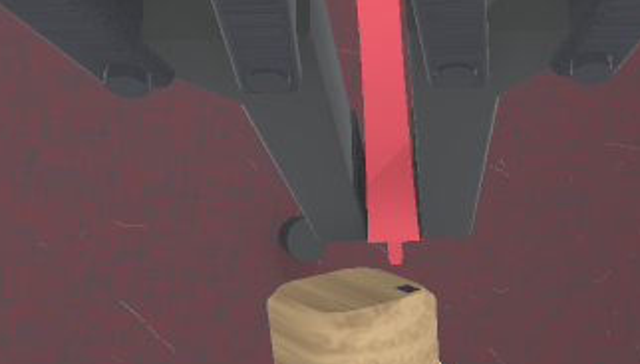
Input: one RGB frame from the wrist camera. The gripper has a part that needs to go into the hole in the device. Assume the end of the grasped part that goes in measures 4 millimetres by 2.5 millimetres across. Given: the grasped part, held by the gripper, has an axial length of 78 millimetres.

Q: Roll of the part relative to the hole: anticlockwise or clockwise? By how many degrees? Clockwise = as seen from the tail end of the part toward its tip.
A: Unclear from this view: probably between 52 deg clockwise and 9 deg clockwise. I'd look again from closer, or from another side.

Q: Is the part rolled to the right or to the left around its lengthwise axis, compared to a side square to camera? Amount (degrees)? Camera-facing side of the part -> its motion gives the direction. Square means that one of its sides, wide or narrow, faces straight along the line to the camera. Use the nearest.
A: Unclear from this view: somewhere between 15 deg left and 28 deg right. I'd look again from closer, or from another side.

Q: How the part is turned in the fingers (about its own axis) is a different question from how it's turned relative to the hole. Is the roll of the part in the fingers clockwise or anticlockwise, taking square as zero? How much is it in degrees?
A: Can't tell exactly from this view: probably between 14 deg clockwise and 29 deg anticlockwise. I'd look again from closer, or from another side.
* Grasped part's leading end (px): (396, 262)
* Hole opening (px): (407, 288)
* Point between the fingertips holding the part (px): (393, 204)
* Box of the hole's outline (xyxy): [393, 284, 421, 293]
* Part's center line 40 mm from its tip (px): (380, 28)
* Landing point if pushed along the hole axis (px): (398, 288)
